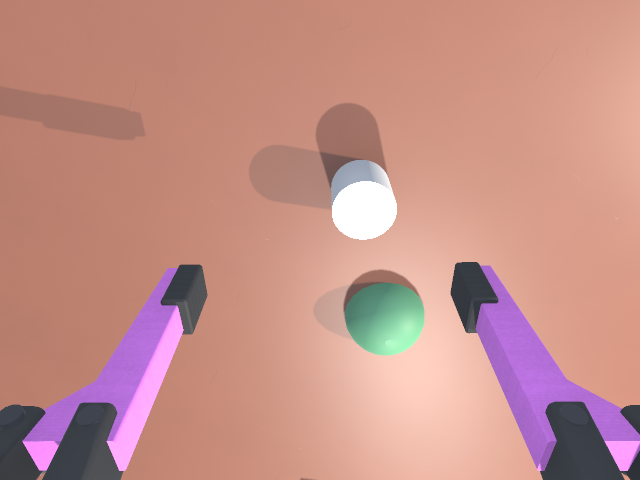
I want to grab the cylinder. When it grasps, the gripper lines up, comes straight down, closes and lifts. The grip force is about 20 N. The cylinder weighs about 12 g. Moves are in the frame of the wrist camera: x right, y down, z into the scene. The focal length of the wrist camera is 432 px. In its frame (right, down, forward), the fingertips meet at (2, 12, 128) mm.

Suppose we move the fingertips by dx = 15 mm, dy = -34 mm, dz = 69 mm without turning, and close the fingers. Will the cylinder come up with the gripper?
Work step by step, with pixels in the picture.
Open fingertips: (278, 192) and (439, 190)
Their height above the table: 3 mm
Way in: clear.
The fingers overlap it by 21 mm from their tips.
Width at the pads: 26 mm
Once gripped, the pads press on it head-on.
Weight: about 12 g
Center of mass: (362, 198), 1 mm horizontally from the middle of where it's gripped
The pads can hold that.
Answer: Yes.
